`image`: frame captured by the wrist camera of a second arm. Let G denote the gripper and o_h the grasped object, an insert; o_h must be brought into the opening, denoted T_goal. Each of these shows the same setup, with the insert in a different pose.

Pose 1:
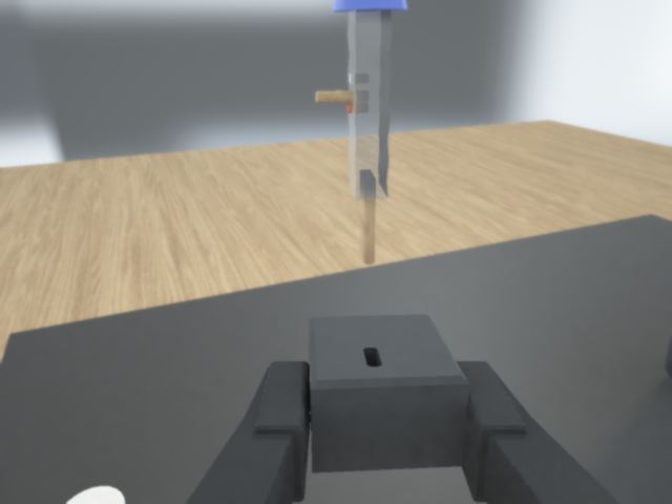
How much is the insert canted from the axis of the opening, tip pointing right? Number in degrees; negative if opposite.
0.5

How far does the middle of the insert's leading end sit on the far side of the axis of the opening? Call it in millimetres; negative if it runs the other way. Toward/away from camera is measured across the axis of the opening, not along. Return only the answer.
0.7

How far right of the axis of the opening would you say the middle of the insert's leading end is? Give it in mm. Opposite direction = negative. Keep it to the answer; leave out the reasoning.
-1.4

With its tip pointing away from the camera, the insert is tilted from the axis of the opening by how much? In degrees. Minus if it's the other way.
7.4

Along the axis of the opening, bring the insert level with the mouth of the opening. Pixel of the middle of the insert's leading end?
x=365, y=354

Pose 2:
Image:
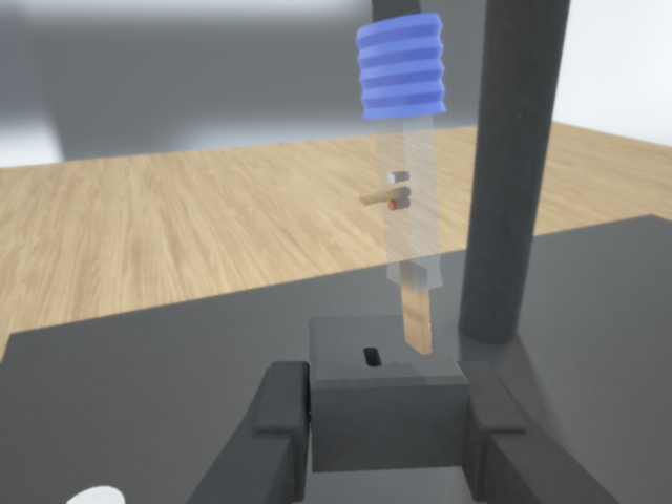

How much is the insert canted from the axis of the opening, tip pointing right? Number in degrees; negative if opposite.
6.2

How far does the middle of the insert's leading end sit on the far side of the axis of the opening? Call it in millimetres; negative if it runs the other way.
-4.0

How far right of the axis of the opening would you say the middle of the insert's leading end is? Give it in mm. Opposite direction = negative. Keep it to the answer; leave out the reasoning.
8.6

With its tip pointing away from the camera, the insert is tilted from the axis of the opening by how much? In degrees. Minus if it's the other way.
1.0

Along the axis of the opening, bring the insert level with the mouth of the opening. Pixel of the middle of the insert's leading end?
x=417, y=369

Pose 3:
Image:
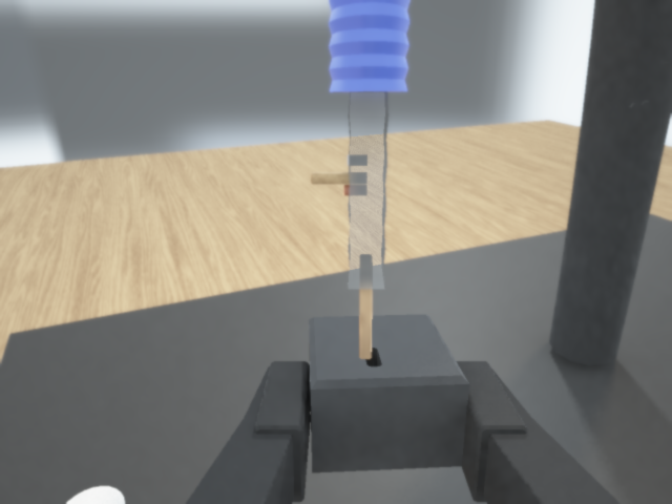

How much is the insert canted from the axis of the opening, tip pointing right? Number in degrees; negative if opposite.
0.3

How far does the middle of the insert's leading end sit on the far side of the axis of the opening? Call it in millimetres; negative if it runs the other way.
-12.2

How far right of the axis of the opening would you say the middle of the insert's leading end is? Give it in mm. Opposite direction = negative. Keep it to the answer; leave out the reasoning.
-1.3

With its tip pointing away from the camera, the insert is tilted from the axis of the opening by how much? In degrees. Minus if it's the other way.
0.5

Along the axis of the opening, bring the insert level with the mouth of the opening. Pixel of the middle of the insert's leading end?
x=364, y=390
